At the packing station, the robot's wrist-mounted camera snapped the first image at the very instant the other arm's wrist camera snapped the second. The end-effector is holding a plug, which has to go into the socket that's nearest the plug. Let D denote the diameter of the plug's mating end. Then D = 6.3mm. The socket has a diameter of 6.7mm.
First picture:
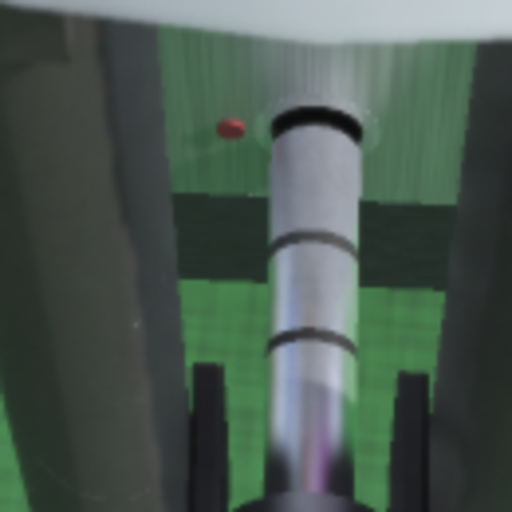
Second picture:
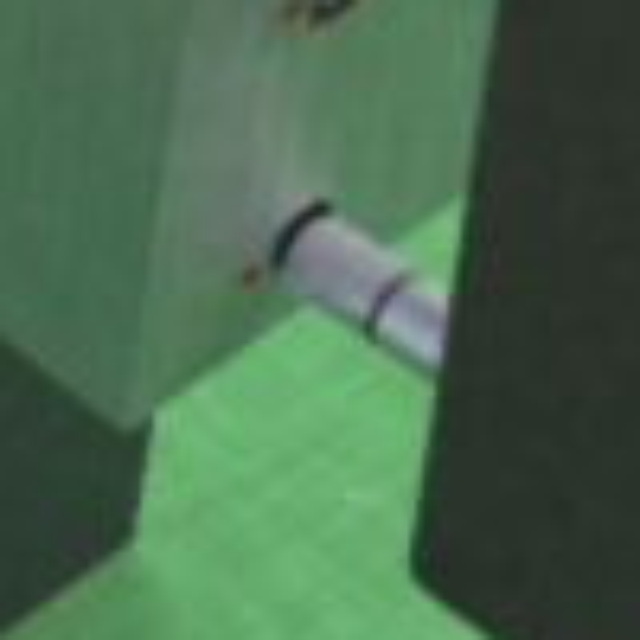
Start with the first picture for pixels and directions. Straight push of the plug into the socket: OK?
Not yet. Tilt the plug's back end 3 degrees further from the camera, pivoting on its tip. Move the plug 1 mm nearer to the camera. Then slide it straight in.
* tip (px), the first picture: (315, 141)
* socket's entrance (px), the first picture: (316, 131)
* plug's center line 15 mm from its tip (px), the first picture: (312, 331)
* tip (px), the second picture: (302, 246)
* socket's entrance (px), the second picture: (301, 236)
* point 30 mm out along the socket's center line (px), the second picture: (609, 462)
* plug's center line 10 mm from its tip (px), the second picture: (402, 314)
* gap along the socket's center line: 0 mm
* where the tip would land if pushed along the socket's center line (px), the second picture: (299, 244)
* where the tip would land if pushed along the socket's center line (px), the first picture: (315, 138)
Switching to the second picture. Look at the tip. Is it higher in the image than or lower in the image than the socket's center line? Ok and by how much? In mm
1 mm lower
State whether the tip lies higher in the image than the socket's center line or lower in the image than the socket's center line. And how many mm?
1 mm lower
